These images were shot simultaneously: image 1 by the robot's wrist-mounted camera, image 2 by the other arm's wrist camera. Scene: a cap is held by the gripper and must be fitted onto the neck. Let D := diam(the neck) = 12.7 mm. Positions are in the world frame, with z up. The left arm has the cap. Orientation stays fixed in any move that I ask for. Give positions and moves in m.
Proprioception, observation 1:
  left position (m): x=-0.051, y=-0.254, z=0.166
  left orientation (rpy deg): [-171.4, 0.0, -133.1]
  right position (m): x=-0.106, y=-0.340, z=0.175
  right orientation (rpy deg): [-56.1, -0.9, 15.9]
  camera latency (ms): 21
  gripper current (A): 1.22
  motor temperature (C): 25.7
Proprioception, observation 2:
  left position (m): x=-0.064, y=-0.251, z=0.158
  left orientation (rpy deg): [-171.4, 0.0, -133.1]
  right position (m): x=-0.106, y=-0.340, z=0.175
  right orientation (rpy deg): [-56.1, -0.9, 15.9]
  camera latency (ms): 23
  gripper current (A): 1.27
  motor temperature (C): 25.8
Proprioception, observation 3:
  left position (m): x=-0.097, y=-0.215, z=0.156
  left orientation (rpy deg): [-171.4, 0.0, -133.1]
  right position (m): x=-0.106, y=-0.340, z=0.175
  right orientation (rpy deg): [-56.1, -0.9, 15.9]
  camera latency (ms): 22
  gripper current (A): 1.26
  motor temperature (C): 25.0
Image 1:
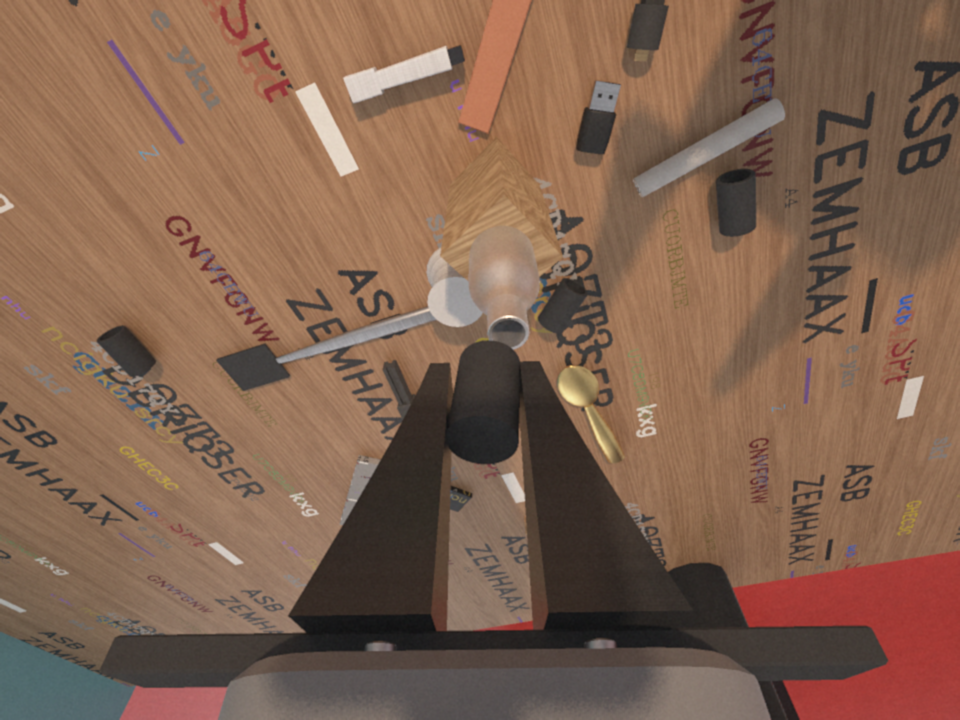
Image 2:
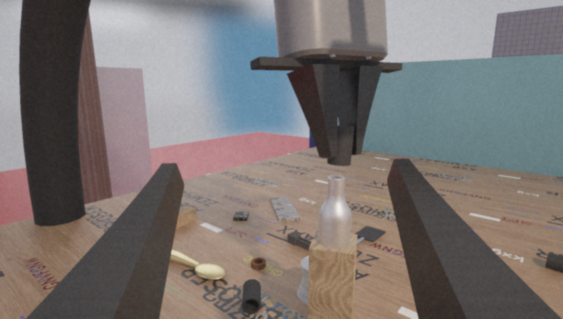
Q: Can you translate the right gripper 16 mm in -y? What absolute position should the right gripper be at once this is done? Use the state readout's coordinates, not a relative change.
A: x=-0.106, y=-0.356, z=0.175
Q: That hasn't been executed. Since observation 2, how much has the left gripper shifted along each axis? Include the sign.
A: x=-0.033, y=0.036, z=-0.002
